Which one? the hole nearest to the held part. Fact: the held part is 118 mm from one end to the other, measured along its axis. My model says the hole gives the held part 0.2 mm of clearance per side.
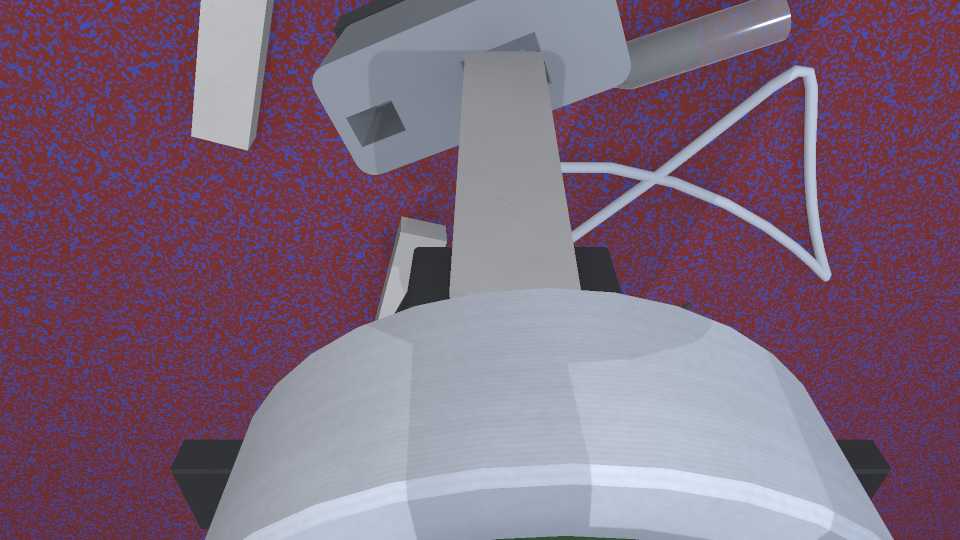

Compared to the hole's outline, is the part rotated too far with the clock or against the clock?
with

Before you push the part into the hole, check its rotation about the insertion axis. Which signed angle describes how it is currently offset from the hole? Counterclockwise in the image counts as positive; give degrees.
-22°

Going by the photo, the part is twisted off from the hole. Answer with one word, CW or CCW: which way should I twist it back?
CCW

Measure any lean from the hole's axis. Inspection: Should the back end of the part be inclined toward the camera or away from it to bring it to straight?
The back end should be inclined 7° toward the camera.

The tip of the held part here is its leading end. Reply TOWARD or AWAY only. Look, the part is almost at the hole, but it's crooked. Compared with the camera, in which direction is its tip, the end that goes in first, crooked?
TOWARD

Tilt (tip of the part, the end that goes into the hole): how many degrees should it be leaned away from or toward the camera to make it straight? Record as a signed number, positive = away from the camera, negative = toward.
7°

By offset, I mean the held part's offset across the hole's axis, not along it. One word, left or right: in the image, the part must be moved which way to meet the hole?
right

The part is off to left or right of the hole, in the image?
Left

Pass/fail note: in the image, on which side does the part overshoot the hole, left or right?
Left
